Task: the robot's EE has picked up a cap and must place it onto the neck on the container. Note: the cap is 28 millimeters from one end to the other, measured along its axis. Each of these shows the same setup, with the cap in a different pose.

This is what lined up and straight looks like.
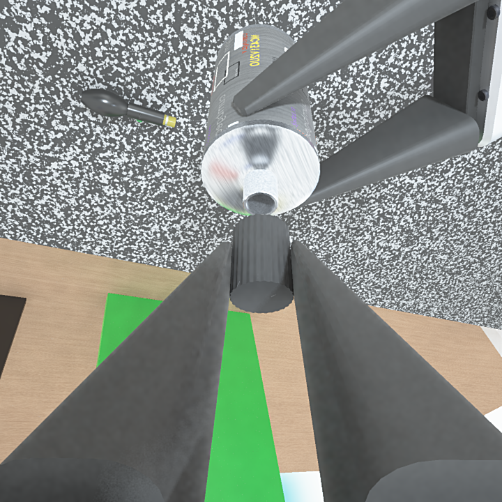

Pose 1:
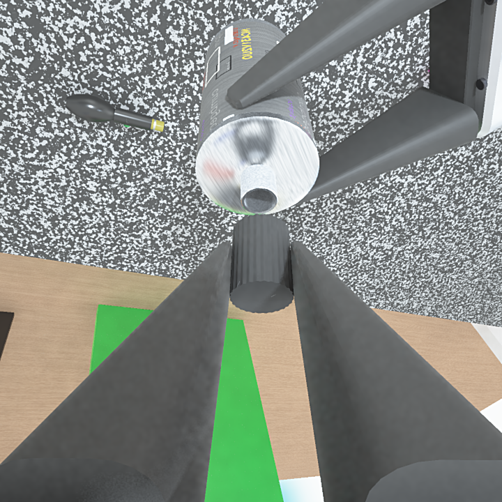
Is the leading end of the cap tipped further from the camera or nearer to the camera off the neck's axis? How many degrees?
nearer, 0.8 degrees
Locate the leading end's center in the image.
(260,233)
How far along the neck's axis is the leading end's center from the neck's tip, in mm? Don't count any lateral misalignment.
10.7 mm

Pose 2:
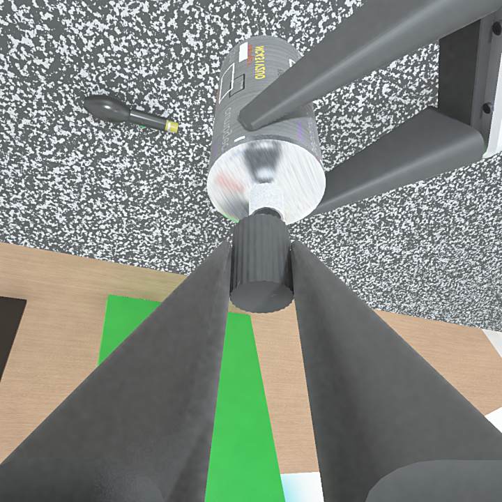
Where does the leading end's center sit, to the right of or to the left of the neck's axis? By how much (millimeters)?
left, 2.3 mm
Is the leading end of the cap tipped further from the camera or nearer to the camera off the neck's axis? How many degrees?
further, 0.3 degrees
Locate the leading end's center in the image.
(260,233)
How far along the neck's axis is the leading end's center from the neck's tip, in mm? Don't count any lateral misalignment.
10.3 mm

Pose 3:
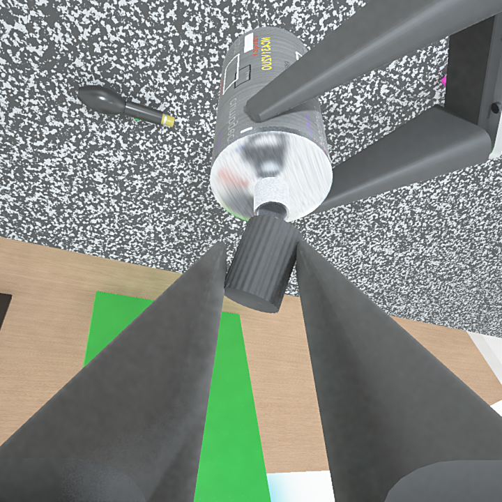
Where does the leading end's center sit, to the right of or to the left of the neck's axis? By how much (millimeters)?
right, 1.0 mm
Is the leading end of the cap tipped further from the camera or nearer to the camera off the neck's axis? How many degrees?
nearer, 14.0 degrees
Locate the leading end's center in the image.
(275,230)
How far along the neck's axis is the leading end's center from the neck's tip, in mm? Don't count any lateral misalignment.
9.9 mm

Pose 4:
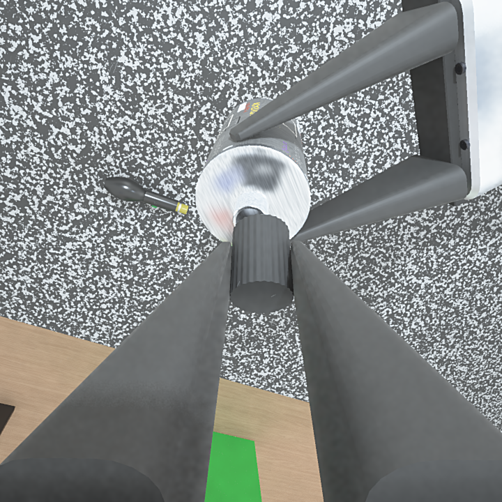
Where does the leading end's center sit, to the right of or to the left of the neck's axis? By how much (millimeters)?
right, 4.6 mm
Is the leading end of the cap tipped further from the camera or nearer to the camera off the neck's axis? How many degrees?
nearer, 18.4 degrees
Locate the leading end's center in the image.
(260,233)
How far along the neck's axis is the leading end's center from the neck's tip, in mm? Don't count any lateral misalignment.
10.0 mm

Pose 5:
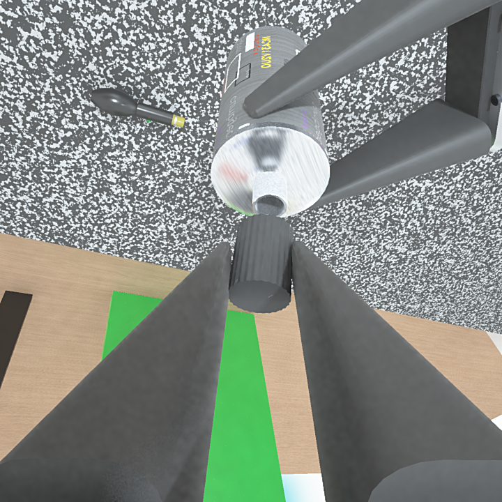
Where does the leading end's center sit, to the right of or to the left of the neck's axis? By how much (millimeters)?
left, 1.8 mm
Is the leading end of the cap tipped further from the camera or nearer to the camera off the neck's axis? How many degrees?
further, 0.4 degrees
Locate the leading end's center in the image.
(265,233)
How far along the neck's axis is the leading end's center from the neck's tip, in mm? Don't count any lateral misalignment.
13.8 mm

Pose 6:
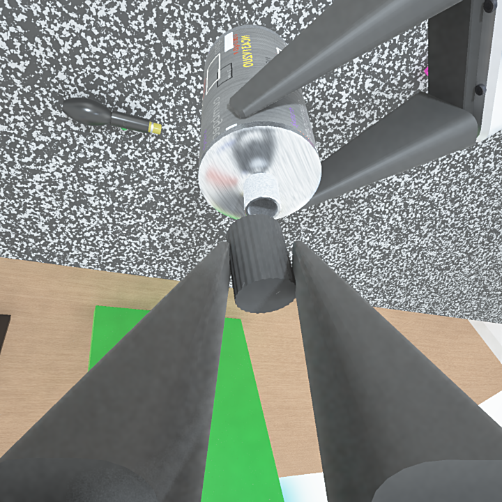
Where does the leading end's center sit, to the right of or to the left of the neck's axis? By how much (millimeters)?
left, 4.2 mm
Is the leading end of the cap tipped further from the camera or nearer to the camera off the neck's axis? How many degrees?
further, 0.8 degrees
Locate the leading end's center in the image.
(253,233)
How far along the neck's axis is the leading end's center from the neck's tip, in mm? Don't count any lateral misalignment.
8.8 mm

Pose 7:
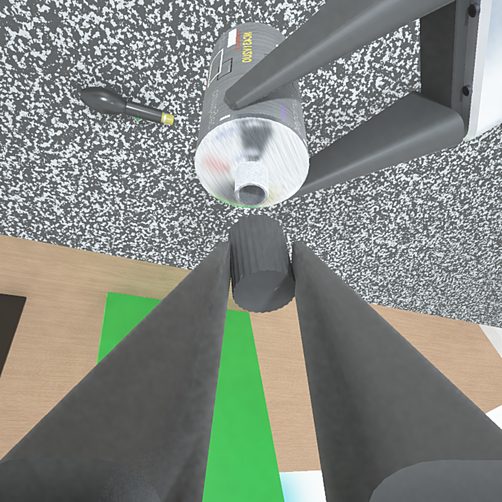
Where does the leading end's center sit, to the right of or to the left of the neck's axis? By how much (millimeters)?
right, 1.7 mm
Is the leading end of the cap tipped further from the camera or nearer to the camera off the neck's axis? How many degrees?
further, 9.5 degrees
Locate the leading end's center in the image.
(255,236)
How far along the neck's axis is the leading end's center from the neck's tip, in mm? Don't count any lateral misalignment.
21.7 mm
